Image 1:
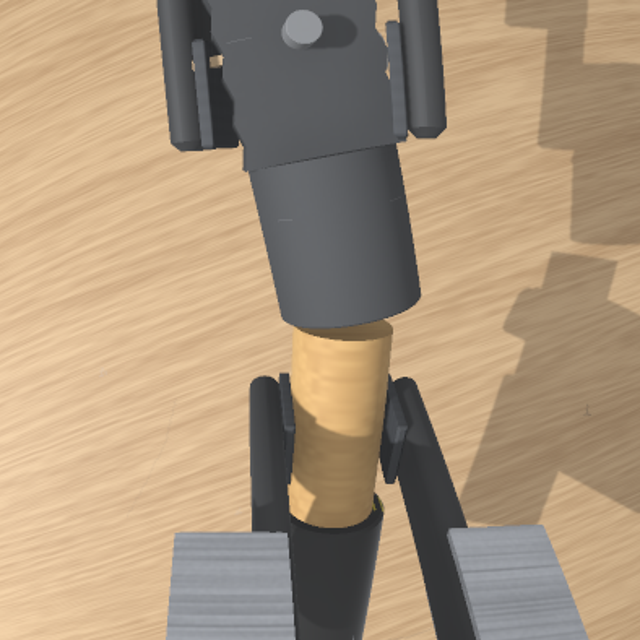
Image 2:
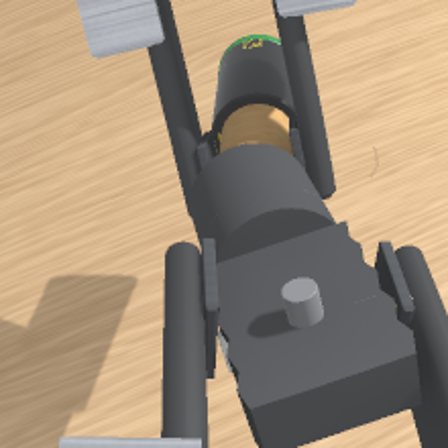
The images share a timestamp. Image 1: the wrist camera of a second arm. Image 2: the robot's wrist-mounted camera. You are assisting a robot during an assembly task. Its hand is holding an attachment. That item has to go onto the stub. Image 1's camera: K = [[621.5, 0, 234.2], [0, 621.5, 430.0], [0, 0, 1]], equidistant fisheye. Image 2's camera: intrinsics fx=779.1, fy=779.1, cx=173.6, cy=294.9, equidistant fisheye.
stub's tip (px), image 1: [343, 324]
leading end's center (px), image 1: [351, 304]
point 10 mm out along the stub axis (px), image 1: [346, 268]
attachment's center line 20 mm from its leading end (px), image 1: [327, 179]
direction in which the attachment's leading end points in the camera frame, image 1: [0.23, 0.87, 0.43]
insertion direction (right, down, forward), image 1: [0.00, 0.89, 0.46]
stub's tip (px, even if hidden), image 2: [257, 220]
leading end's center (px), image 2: [249, 198]
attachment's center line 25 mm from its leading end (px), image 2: [283, 274]
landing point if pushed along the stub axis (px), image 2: [250, 182]
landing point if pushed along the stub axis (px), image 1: [348, 341]
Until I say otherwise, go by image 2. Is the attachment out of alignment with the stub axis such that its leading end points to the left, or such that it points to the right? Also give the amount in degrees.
13° left
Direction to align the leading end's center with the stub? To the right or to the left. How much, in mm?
1.5 mm right
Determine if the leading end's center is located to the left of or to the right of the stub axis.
left
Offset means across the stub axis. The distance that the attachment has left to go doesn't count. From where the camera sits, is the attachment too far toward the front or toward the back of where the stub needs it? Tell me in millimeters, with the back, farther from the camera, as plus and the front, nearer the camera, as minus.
-8.6 mm
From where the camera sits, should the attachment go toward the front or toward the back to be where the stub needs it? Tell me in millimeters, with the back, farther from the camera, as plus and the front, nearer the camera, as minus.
+8.6 mm
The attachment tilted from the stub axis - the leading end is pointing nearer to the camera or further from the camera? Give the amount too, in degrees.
2° further
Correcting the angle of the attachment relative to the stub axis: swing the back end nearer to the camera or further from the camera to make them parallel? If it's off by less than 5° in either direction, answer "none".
none
